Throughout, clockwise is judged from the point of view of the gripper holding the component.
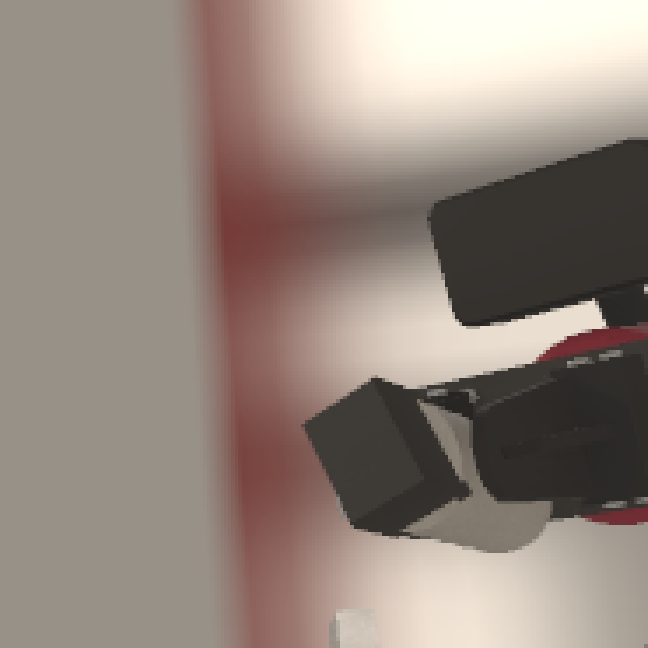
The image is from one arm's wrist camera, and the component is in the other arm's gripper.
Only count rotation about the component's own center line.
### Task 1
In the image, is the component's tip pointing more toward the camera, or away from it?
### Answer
toward
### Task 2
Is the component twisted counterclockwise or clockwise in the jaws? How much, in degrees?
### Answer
clockwise, 21 deg
